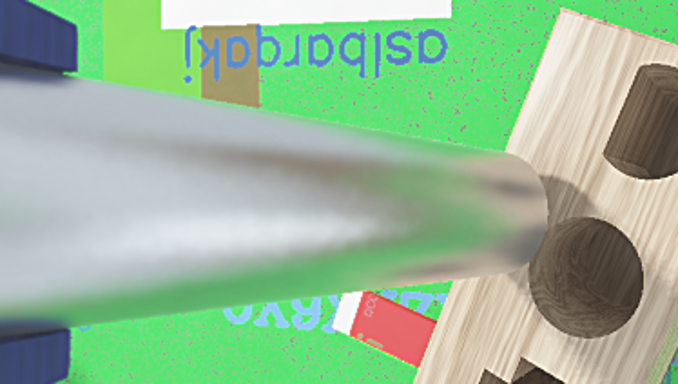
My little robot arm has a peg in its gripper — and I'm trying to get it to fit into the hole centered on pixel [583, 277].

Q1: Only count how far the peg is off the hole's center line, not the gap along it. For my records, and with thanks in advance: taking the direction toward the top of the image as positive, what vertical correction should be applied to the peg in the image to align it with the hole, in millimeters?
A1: -18 mm
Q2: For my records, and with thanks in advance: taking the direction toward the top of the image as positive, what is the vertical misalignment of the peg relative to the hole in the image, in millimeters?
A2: +18 mm
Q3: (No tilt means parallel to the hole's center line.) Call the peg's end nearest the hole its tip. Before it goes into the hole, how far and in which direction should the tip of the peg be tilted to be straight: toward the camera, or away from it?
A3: 11° away from the camera
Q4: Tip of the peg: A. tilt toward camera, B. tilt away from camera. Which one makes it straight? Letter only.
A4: B
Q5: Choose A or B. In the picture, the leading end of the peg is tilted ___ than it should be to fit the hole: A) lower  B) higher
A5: A
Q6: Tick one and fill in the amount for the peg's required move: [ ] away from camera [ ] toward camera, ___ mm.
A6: Toward camera, 15 mm
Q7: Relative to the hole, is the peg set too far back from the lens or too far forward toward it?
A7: Too far back from the lens, 15 mm.
